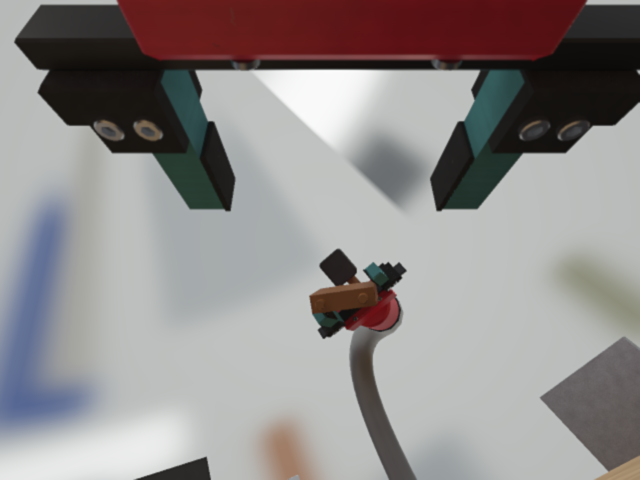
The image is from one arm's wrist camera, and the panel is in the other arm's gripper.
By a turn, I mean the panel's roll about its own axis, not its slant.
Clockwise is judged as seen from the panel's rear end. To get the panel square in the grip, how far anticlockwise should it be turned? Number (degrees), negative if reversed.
-31

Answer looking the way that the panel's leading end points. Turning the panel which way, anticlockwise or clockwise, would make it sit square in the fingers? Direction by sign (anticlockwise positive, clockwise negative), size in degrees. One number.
-31
